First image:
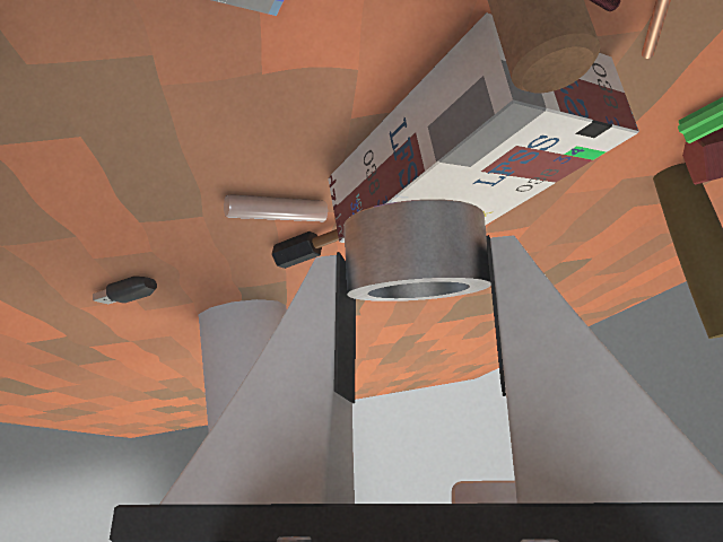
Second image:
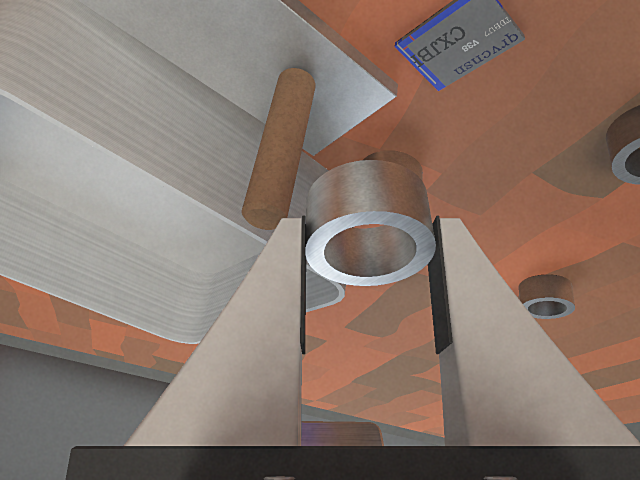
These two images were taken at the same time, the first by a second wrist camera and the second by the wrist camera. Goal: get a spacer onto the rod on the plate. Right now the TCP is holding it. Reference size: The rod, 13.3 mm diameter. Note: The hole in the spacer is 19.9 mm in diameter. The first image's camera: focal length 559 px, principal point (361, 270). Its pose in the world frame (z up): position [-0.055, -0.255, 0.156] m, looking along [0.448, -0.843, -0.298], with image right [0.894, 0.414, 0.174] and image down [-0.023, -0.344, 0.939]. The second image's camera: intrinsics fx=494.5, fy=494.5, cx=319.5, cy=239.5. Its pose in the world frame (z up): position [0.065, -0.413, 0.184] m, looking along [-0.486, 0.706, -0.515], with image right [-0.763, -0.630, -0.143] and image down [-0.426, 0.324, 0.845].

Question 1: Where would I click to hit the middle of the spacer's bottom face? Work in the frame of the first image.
(413, 220)
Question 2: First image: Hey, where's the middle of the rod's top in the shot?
(557, 71)
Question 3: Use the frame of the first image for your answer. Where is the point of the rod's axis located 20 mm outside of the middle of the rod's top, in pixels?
(596, 188)
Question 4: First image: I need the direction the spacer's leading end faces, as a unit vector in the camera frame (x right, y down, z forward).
[-0.06, -0.98, 0.19]
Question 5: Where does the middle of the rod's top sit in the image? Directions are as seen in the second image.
(263, 219)
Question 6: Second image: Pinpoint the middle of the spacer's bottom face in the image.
(366, 202)
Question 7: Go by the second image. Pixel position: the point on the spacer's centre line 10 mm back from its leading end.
(368, 236)
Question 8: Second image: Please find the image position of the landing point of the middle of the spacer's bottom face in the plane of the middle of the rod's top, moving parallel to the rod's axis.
(369, 175)
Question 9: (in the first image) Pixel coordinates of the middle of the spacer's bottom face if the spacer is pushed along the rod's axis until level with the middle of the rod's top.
(405, 185)
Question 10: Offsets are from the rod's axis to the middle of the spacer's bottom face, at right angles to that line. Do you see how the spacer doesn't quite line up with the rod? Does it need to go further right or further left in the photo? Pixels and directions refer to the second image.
It needs to go further left.
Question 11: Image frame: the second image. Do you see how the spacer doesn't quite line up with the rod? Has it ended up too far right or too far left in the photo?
It's ended up too far right.
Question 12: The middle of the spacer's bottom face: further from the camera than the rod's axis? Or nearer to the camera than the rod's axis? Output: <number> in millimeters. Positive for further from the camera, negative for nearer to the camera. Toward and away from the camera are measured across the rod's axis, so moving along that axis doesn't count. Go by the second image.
-28.4
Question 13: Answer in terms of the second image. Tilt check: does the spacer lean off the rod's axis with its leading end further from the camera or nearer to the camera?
further
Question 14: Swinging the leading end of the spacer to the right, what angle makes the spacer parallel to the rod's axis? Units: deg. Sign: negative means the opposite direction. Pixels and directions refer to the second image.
8
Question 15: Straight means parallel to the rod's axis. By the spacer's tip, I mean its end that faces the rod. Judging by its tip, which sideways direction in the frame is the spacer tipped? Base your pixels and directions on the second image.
Left
